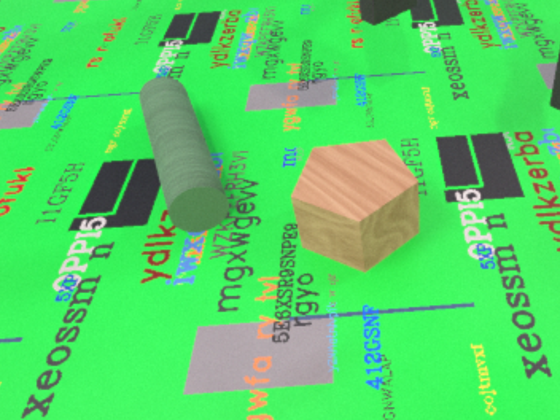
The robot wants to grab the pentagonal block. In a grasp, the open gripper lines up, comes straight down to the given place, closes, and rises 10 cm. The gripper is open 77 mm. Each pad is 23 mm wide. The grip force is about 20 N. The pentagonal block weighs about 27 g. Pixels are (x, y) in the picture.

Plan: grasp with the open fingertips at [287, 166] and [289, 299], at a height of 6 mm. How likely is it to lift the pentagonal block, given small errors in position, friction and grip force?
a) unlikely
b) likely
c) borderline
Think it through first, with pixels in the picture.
Way in: clear.
The fingers overlap it by 22 mm from their tips.
They meet a corner or a slope.
That's too steep for friction to hold.
Answer: a
